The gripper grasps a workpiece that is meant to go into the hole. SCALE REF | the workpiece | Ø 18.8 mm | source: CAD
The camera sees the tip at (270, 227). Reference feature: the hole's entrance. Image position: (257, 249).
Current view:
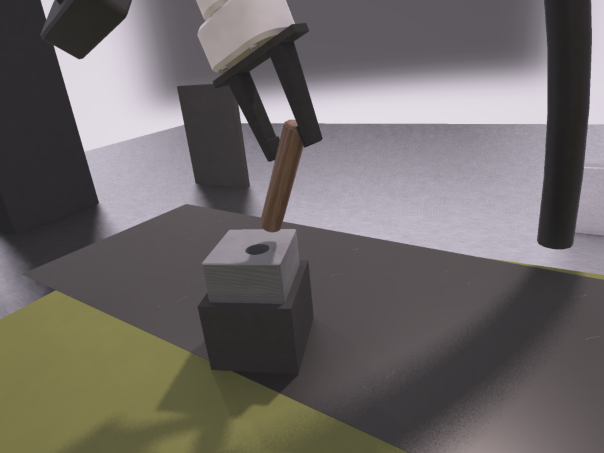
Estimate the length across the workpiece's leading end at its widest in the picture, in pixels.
17 px
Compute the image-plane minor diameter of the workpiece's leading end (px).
10 px
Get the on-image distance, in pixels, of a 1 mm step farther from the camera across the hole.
0.5
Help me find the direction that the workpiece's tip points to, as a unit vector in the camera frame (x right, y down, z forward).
[-0.25, 0.79, 0.56]
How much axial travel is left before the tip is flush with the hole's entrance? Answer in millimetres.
13.7 mm
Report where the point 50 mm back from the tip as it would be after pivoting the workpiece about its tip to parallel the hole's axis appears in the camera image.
(262, 170)
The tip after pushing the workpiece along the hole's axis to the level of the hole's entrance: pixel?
(271, 241)
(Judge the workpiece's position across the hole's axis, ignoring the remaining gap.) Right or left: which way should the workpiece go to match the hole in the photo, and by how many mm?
Left, 13.1 mm
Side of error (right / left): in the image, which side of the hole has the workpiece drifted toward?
Right
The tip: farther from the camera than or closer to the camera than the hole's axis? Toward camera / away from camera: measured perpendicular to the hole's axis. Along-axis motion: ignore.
farther
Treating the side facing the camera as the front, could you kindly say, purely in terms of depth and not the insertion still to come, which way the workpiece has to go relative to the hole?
Toward the front
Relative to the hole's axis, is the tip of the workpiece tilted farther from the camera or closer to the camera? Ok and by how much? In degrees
farther, 16°
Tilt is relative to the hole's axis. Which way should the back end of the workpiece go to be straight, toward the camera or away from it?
Away from the camera, by 16°.
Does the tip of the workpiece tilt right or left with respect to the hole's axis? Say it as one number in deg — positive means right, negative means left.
-17
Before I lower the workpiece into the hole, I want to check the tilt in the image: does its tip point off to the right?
No
